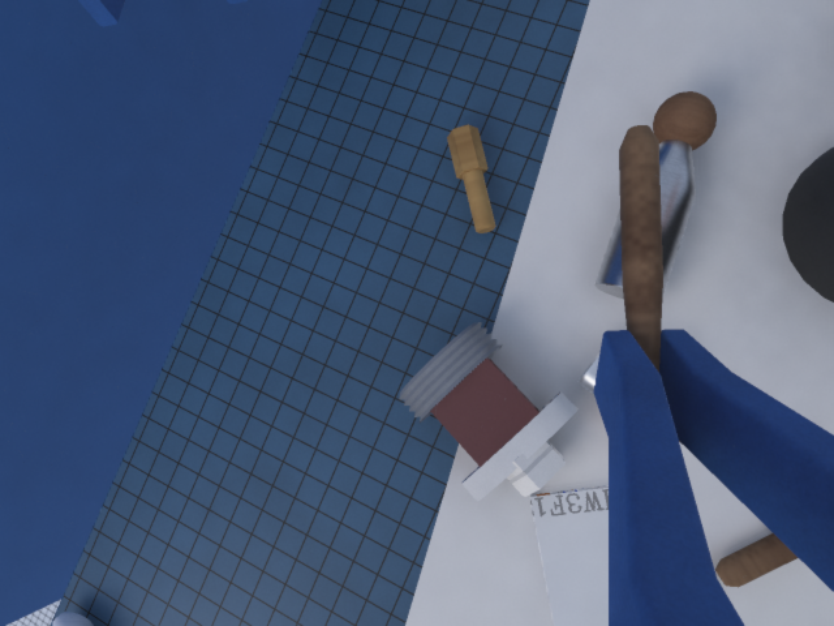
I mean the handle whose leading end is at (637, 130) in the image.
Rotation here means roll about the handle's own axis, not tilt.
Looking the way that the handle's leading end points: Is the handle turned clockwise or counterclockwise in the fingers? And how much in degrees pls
counterclockwise, 10 degrees

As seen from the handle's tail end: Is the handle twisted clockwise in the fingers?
no

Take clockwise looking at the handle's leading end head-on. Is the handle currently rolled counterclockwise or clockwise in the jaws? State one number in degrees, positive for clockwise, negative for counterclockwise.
10
